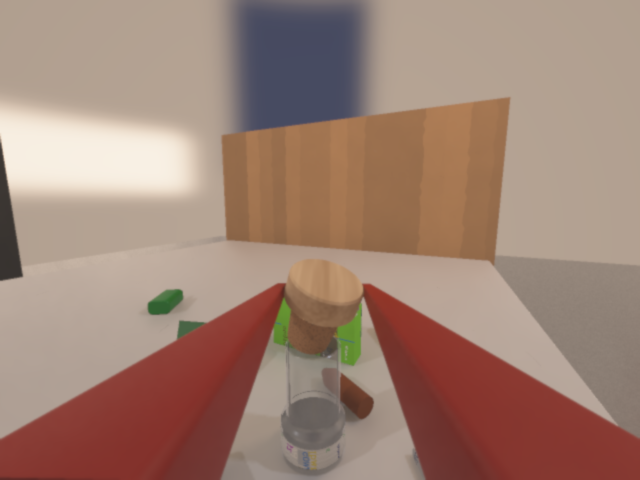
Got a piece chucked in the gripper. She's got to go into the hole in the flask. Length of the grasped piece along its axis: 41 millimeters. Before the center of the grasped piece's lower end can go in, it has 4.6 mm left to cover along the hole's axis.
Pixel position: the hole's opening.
(313, 343)
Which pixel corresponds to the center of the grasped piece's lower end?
(308, 337)
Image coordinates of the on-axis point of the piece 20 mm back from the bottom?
(317, 309)
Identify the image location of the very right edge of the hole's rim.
(338, 343)
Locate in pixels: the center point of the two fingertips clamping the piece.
(323, 286)
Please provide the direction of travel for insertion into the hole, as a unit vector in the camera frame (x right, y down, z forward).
[0.00, 0.99, 0.14]
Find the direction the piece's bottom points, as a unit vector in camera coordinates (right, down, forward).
[-0.27, 0.88, 0.39]
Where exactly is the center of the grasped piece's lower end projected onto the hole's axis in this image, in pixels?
(313, 336)
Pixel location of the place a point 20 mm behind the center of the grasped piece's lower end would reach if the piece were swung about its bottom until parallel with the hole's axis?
(307, 303)
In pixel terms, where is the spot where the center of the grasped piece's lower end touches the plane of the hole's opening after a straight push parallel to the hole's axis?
(308, 344)
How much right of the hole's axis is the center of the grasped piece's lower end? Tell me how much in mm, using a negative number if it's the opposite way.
-3
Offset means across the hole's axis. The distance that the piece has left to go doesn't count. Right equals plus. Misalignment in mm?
-3 mm
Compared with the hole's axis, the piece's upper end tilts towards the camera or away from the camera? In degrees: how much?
16 degrees towards
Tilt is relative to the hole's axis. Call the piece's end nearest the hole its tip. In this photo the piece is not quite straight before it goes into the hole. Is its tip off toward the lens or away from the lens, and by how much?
Away from the lens, 16°
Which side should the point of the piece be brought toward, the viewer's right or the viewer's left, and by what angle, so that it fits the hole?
The viewer's right, 15°
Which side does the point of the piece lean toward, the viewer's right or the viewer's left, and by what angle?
The viewer's left, 15°
